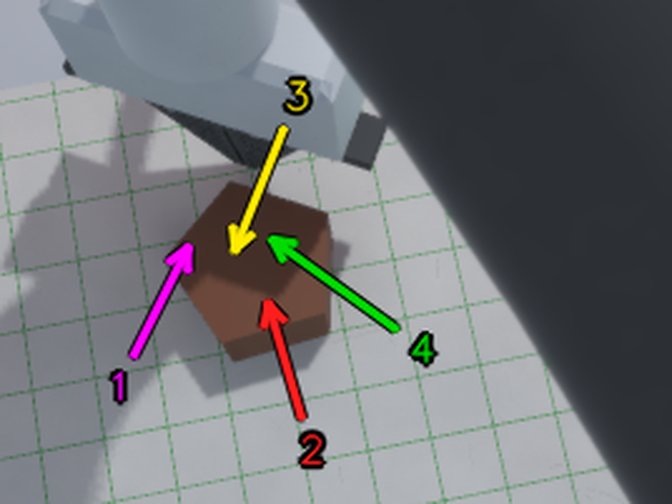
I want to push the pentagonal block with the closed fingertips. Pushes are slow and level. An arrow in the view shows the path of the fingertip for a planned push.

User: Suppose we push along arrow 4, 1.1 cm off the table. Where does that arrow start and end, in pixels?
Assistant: From [395, 328] to [272, 239]

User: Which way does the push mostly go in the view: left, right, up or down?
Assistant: left

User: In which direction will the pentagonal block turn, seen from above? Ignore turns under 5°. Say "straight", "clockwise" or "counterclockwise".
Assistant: counterclockwise
